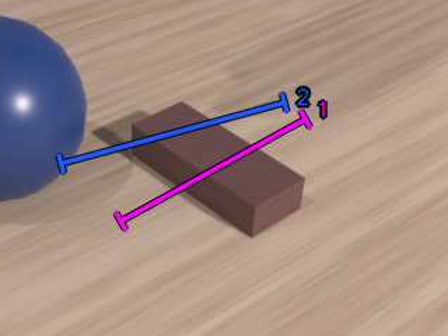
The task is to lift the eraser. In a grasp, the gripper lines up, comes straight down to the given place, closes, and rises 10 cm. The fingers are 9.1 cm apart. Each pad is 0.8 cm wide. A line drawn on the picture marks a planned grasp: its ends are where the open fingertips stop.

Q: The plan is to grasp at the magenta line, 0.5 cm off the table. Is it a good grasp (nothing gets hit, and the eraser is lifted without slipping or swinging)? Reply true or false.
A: true
